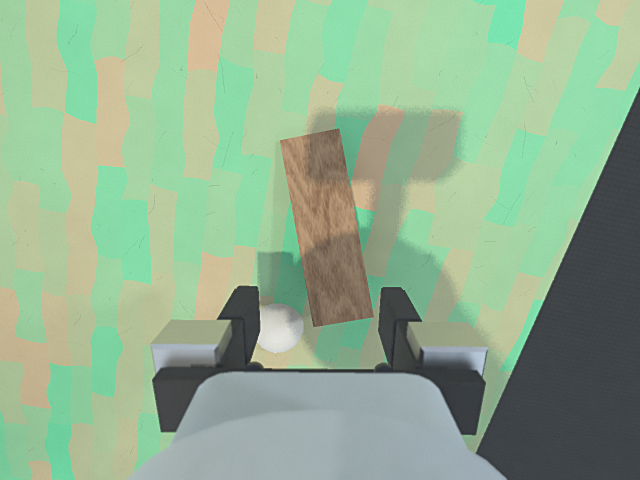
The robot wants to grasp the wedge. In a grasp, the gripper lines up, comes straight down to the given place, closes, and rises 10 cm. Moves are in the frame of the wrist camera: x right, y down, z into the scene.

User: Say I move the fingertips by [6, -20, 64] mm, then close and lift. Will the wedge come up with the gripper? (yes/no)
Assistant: yes

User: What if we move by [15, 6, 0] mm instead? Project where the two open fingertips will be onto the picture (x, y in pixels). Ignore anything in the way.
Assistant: [294, 323] and [413, 324]

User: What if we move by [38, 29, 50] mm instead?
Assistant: [339, 339] and [427, 340]

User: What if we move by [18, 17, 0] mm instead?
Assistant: [300, 348] and [419, 349]

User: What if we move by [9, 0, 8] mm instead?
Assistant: [281, 305] and [395, 306]

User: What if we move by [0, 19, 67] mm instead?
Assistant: [279, 316] and [360, 317]

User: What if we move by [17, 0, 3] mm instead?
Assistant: [298, 307] and [415, 308]

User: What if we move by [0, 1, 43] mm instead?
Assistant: [274, 295] and [365, 295]
